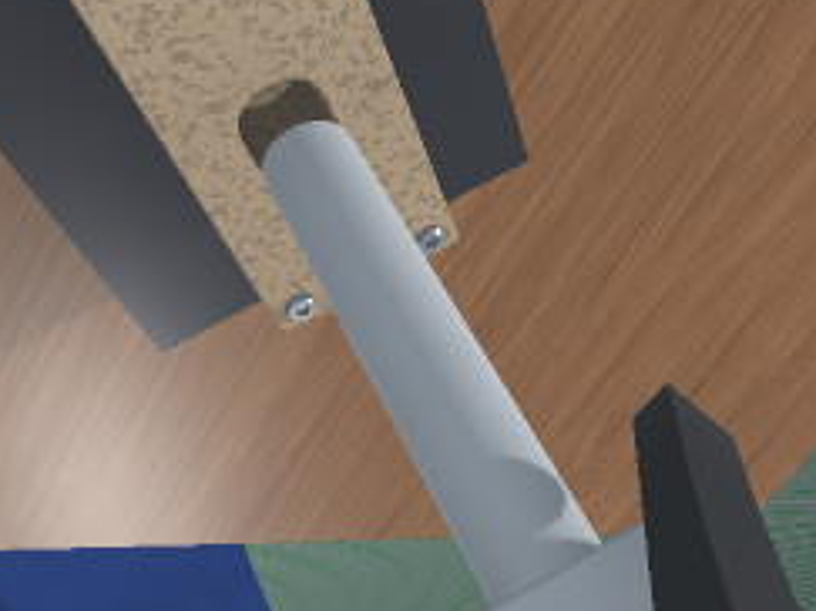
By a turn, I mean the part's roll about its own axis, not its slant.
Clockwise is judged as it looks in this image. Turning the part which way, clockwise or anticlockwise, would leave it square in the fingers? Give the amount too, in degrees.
Anticlockwise, 30 degrees
